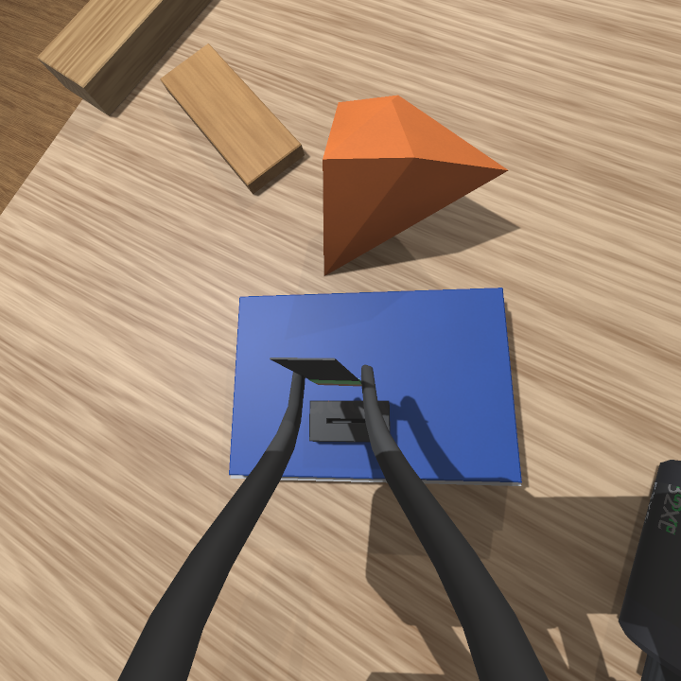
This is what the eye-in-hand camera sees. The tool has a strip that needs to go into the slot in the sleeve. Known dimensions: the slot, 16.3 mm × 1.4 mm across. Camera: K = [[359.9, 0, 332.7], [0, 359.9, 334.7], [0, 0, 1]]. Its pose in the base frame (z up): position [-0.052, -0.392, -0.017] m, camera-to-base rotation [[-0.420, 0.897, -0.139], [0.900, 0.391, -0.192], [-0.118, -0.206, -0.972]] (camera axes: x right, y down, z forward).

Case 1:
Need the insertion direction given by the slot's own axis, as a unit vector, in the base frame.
[0.00, 0.00, -1.00]
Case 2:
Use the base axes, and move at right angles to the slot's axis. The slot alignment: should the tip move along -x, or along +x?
+x
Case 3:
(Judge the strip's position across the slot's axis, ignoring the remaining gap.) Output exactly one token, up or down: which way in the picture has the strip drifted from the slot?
up
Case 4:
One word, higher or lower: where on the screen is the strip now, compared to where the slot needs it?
higher
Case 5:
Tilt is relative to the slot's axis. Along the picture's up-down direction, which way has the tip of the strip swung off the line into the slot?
Downward
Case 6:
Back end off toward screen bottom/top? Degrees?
Toward screen top, 4°
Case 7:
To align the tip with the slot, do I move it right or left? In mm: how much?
right, 1.2 mm
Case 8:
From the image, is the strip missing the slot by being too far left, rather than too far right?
Yes
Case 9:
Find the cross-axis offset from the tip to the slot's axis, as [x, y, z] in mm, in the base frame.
[10.5, 6.2, 0.0]
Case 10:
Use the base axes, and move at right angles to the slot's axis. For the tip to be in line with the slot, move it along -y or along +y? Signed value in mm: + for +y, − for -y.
+6.2
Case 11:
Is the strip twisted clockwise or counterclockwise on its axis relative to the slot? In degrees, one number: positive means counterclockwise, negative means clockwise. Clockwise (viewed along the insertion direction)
-3
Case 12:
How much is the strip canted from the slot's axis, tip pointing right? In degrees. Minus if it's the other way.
+8
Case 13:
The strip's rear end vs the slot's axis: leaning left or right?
left
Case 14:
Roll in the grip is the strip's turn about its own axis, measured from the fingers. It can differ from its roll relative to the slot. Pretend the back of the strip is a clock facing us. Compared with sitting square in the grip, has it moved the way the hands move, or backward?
It has moved the way the hands move, 4°.
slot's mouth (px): (349, 421)
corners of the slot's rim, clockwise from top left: (327, 419), (371, 419), (371, 423), (327, 422)
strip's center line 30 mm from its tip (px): (313, 366)
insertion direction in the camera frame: [0.12, 0.21, 0.97]
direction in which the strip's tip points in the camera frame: [0.25, 0.28, 0.93]
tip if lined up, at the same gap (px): (345, 422)
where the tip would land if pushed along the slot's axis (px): (345, 387)
